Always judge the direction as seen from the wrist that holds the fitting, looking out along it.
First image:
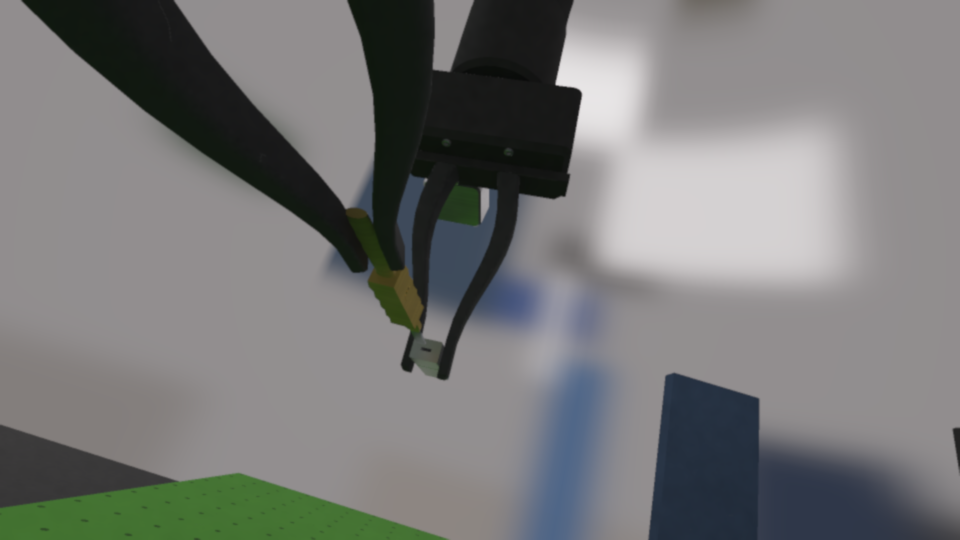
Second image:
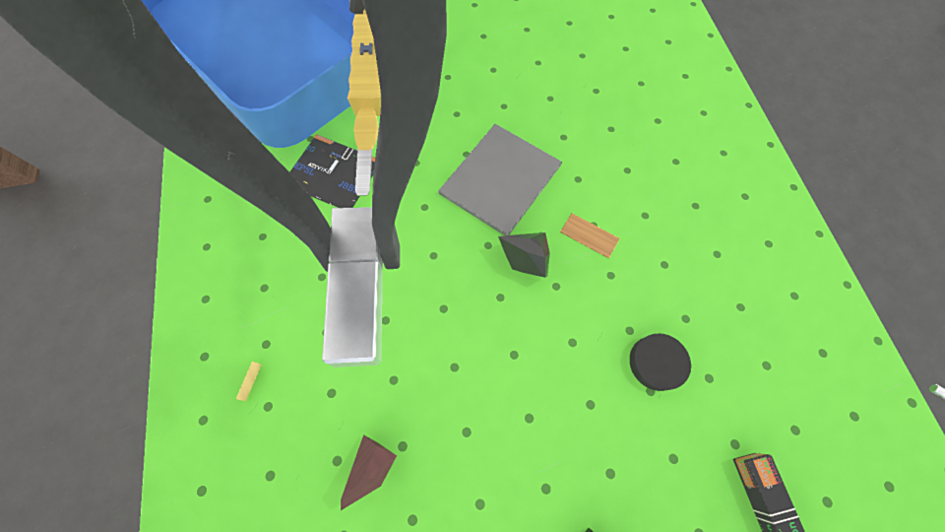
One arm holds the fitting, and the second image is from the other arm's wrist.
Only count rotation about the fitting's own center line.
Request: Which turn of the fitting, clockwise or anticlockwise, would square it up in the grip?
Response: Anticlockwise
